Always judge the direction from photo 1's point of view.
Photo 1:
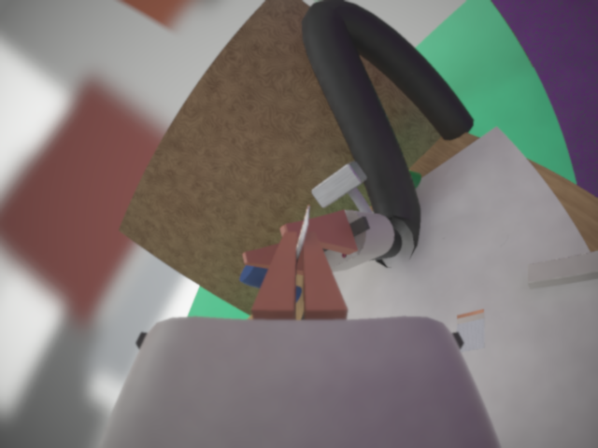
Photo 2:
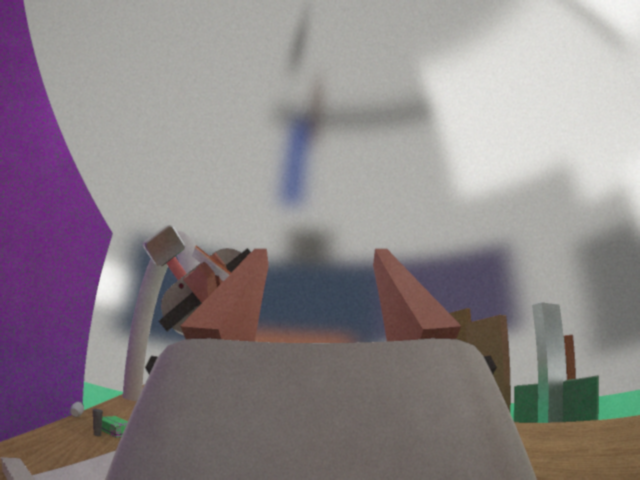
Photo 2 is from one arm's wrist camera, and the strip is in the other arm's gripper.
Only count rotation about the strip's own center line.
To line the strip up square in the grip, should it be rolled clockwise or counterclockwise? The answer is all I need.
counterclockwise
